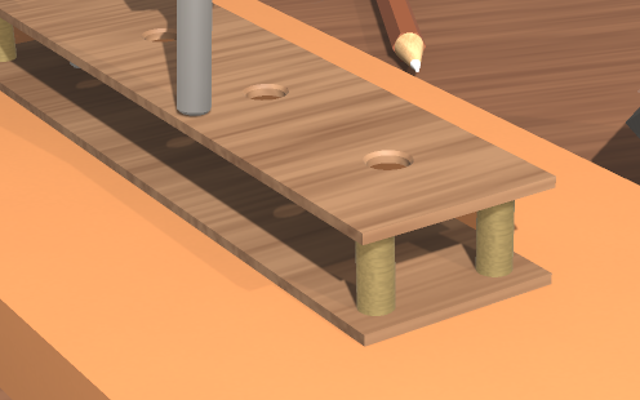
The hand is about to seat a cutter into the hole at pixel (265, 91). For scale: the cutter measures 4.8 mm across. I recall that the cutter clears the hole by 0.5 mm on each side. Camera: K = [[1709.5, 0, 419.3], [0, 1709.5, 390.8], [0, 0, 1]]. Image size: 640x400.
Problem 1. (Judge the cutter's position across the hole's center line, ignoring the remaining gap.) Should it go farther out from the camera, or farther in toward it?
Farther out from the camera, 8 mm.
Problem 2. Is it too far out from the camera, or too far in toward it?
Too far in toward the camera, 8 mm.
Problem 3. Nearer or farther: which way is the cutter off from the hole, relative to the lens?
Nearer
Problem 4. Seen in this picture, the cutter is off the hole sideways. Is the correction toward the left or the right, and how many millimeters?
Toward the right, 10 mm
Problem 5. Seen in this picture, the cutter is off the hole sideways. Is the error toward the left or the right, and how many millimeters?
Toward the left, 10 mm
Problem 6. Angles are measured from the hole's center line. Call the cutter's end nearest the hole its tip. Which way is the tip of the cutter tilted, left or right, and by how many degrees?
Left, 4 degrees
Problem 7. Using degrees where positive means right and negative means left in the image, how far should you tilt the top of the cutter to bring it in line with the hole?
-4°
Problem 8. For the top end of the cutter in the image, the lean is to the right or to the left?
right
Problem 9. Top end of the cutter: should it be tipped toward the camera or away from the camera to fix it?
toward
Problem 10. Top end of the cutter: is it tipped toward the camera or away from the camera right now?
away
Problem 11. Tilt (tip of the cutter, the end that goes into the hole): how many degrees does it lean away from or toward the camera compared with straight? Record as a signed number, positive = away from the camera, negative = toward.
-4°
